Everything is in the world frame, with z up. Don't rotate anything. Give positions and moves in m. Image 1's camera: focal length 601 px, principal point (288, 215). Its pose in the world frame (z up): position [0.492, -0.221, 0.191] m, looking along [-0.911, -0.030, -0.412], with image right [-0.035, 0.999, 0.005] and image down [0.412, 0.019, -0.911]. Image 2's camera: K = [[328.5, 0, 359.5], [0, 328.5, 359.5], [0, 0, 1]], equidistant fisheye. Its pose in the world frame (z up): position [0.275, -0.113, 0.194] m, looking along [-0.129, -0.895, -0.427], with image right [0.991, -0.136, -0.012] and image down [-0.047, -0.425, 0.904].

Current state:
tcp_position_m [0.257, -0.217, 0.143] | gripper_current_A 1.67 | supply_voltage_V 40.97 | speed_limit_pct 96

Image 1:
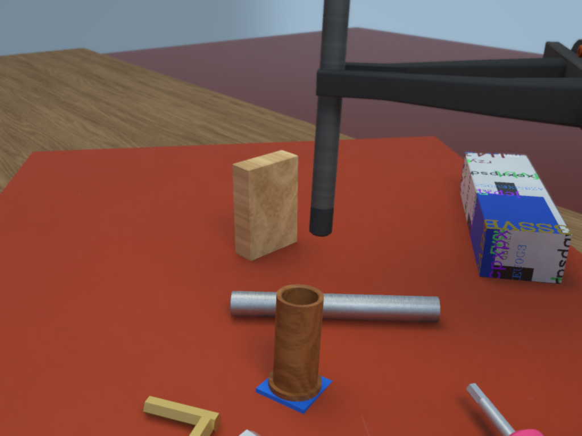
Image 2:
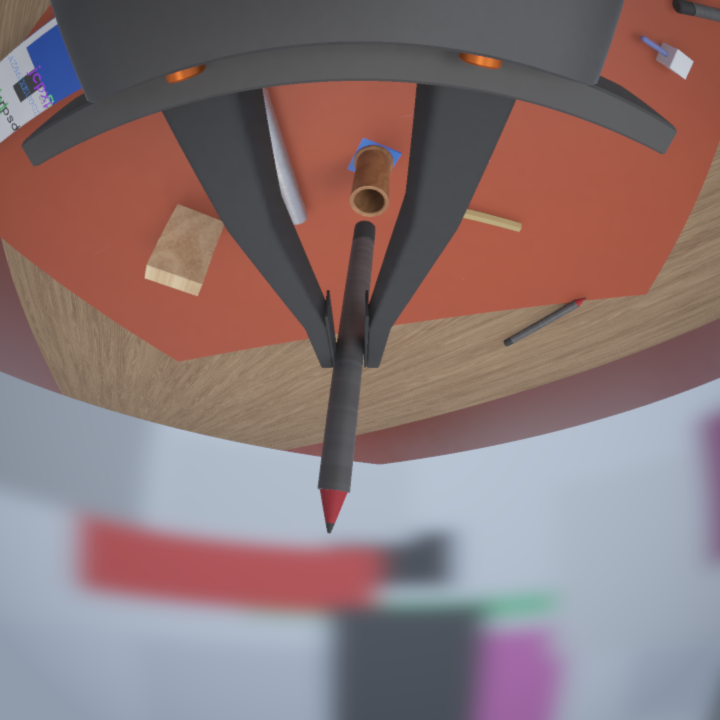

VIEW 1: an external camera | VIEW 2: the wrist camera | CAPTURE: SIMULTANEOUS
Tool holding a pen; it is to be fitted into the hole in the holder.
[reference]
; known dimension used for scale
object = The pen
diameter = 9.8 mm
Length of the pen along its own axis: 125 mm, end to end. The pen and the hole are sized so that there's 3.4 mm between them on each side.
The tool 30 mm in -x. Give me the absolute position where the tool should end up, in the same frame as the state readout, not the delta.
[0.227, -0.217, 0.143]
